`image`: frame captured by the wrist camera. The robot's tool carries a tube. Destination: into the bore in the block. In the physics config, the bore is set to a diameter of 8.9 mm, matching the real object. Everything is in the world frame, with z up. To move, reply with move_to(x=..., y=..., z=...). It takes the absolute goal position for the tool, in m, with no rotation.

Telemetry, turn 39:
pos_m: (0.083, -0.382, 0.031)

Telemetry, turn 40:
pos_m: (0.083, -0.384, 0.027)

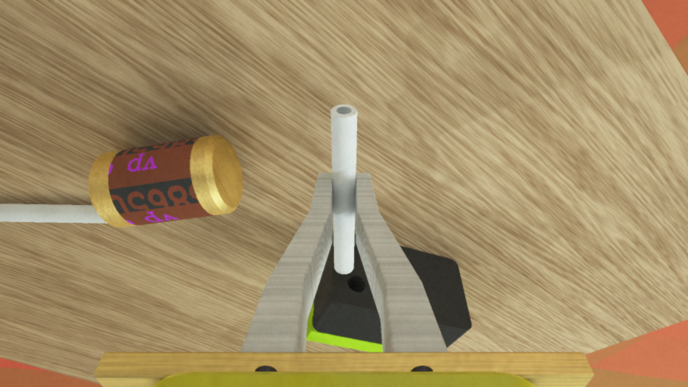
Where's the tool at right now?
(0.083, -0.384, 0.027)
